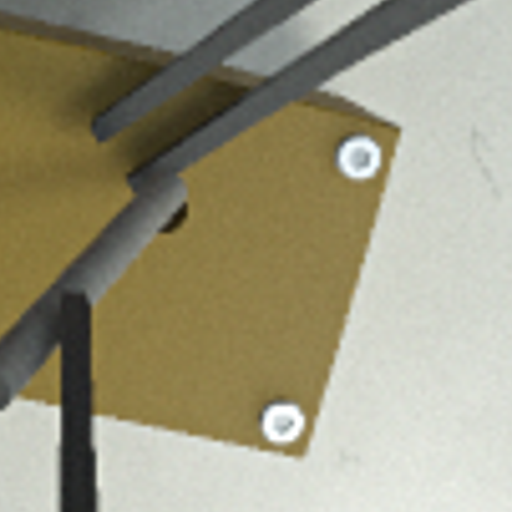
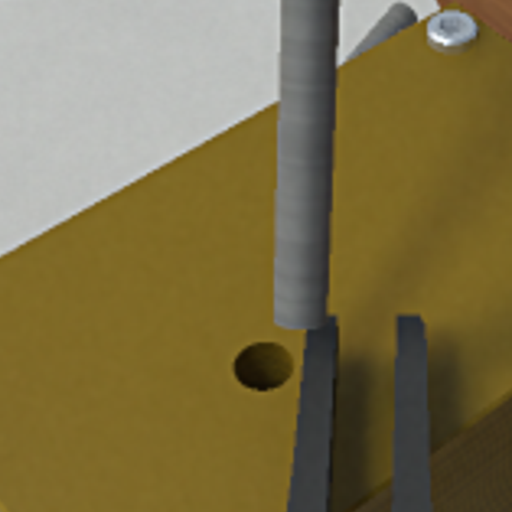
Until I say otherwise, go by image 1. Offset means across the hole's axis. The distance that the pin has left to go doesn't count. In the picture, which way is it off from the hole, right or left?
left
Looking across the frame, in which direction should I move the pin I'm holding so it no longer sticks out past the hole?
To the right.
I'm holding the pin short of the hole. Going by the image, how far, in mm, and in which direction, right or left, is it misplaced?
0.6 mm, left
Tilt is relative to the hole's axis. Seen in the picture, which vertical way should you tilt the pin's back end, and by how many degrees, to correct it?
Up, 14.1°
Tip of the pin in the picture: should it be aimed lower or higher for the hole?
lower
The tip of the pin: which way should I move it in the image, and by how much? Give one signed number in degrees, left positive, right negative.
25.9°
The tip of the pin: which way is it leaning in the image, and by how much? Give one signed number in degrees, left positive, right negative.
-25.9°
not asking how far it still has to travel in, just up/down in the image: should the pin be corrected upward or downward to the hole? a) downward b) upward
a
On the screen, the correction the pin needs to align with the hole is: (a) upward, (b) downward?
(b) downward
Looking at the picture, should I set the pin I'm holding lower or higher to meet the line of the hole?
lower
